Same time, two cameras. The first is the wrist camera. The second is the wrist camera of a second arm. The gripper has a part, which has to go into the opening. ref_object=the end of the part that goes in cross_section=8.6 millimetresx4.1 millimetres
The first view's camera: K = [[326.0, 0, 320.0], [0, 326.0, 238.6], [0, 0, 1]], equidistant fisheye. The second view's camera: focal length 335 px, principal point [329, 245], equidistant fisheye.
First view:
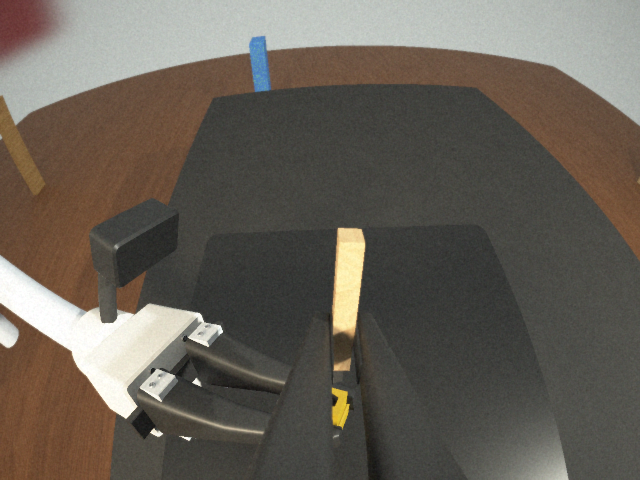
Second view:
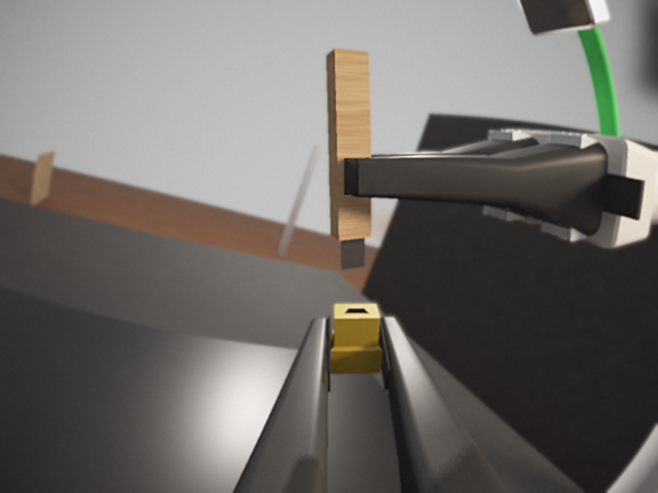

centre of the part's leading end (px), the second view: [350, 266]

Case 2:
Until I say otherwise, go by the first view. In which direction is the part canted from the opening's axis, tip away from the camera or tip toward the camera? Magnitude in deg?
toward, 1°

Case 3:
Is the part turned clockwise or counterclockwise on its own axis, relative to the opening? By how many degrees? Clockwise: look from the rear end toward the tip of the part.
counterclockwise, 20°

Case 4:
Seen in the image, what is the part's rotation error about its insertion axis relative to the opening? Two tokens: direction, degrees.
anticlockwise 20

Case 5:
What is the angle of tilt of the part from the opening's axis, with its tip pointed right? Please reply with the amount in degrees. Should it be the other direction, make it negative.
-1

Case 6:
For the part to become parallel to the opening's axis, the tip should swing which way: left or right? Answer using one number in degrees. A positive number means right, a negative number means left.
1
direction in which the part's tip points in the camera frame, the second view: [0.02, 0.96, 0.28]
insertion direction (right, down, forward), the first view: [-0.02, 0.89, 0.45]
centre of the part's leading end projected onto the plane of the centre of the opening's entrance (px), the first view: [335, 397]
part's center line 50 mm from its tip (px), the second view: [348, 115]
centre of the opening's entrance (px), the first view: [332, 400]
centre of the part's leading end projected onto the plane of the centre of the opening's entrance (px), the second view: [349, 309]
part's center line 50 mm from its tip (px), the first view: [346, 287]
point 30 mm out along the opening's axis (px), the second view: [358, 228]
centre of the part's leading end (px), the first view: [337, 376]

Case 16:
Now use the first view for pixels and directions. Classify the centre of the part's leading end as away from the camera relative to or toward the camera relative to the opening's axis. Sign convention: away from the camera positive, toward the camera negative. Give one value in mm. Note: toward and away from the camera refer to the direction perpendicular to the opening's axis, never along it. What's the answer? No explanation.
2.1

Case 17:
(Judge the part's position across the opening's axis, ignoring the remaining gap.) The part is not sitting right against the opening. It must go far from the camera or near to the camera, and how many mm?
Near to the camera, by 2.1 mm.
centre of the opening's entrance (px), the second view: [356, 310]
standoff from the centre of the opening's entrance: 16.6 mm
